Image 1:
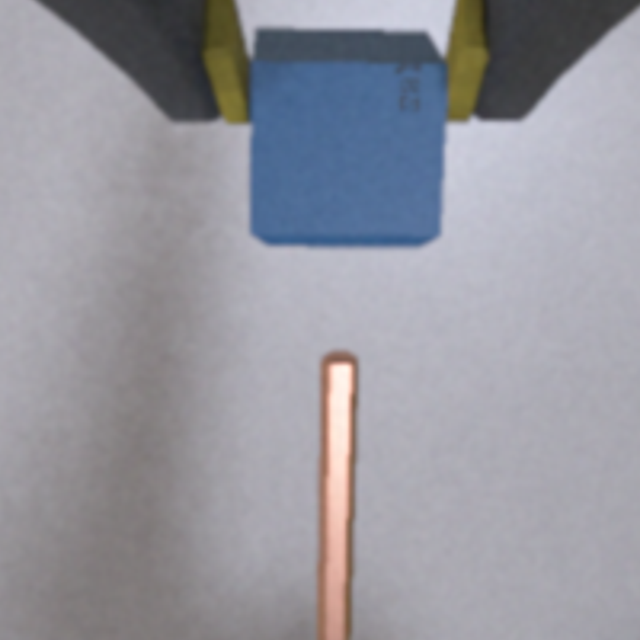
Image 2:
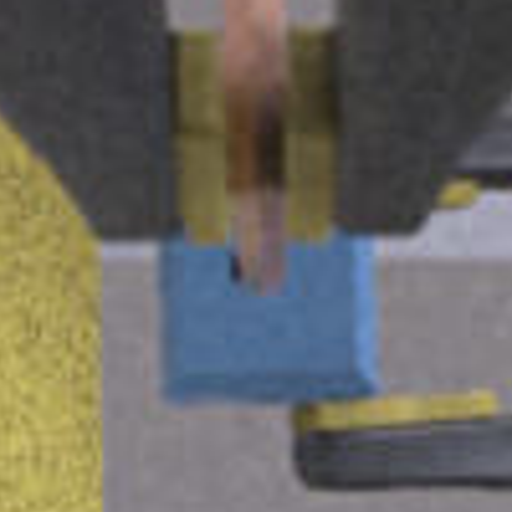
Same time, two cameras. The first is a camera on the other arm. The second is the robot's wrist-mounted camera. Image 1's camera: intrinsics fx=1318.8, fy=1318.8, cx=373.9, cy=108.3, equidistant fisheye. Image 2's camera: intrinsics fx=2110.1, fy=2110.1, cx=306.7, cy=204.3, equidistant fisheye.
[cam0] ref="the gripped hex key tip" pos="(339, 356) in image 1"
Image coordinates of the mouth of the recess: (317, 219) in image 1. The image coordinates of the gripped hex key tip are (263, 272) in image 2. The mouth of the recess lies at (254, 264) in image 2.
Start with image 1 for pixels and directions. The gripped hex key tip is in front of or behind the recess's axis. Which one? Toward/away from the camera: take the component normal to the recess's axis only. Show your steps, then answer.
Tip at (339, 356), recess at (317, 219)
Gap along the axis ≈ 13.0 mm
Pushed straight in, it lands at (343, 222)
Its miss has a component of 2.3 px toward the viewer
Scale that way ≈ 3.39 px/mm
Offset = 2.3 / 3.39 = 0.7 mm
=> in front
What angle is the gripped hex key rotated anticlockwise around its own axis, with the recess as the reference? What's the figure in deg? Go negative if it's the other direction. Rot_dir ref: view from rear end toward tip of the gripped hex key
0
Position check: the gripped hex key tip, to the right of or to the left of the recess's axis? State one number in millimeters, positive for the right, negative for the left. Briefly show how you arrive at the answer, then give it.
Tip at (339, 356), recess at (317, 219)
Gap along the axis ≈ 13.0 mm
Pushed straight in, it lands at (343, 222)
Its miss has a component of 25.4 px to the right
Scale that way ≈ 11.24 px/mm
Offset = 25.4 / 11.24 = 2.3 mm
=> 2.3
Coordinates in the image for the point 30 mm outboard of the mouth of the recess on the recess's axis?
(313, 511)
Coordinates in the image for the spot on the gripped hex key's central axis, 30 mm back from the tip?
(334, 624)
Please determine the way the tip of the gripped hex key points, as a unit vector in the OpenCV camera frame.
[0.03, -0.98, -0.22]
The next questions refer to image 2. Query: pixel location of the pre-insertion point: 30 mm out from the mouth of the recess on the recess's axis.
(248, 206)
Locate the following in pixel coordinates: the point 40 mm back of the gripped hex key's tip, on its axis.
(257, 182)
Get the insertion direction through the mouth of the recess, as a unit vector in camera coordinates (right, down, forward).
[-0.01, 0.15, 0.99]
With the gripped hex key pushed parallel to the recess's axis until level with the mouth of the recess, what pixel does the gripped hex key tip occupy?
(264, 292)
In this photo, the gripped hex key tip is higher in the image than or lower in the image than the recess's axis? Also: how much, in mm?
lower, 2.2 mm
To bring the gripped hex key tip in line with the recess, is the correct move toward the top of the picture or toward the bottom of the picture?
up
